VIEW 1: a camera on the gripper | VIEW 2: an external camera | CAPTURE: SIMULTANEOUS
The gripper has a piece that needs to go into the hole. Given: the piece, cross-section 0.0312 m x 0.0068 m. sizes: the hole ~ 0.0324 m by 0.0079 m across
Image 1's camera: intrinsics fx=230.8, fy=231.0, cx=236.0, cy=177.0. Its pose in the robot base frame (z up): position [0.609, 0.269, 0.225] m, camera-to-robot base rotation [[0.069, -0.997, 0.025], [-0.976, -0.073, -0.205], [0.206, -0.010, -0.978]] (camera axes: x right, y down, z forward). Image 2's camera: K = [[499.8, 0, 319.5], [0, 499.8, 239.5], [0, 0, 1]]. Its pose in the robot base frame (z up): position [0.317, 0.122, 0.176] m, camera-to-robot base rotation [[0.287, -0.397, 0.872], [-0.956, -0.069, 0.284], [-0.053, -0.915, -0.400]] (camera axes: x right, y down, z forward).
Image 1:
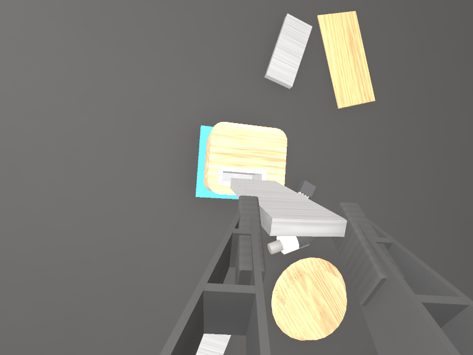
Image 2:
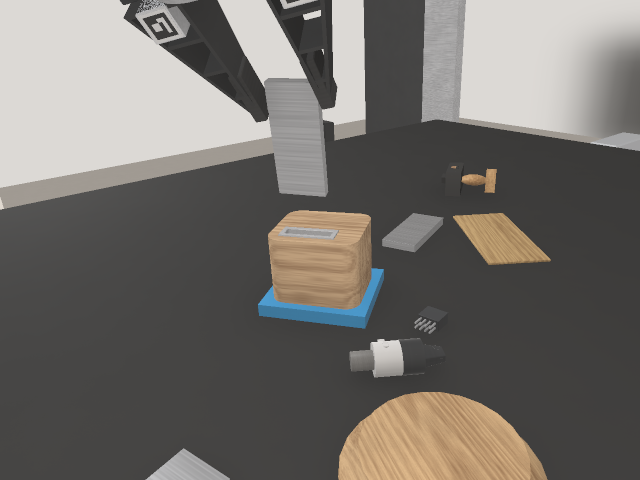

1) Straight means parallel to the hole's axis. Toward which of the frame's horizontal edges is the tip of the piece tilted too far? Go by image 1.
Toward the top edge
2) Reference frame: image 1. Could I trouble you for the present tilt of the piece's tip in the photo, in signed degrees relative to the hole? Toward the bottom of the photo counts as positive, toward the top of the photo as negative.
-11.8°
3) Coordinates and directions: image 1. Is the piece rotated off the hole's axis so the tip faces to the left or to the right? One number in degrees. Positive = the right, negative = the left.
-1.2
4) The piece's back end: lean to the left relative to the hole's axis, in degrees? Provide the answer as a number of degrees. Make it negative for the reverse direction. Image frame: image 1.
-1.2
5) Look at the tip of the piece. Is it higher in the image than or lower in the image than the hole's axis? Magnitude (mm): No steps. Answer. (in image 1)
4.8 mm lower
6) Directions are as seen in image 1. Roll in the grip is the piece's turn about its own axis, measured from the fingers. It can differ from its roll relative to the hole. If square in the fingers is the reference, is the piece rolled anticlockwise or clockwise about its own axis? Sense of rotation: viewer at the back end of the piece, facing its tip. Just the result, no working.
clockwise
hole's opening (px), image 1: (242, 177)
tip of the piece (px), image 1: (253, 184)
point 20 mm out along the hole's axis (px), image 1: (249, 177)
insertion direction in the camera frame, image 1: [-0.21, 0.01, 0.98]
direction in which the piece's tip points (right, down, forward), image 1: [-0.22, -0.19, 0.96]
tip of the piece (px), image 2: (303, 192)
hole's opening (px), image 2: (308, 232)
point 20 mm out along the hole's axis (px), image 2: (306, 204)
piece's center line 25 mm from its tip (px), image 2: (300, 157)
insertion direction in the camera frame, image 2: [0.05, 0.92, 0.40]
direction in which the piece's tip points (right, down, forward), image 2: [0.08, 0.81, 0.58]
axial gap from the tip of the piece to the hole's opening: 30.0 mm
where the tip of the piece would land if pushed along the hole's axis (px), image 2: (306, 235)
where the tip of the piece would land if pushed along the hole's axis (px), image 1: (242, 183)
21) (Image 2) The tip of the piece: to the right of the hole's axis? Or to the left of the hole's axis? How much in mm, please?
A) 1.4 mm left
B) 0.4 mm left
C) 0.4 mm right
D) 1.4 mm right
A
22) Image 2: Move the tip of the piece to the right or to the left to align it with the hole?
right
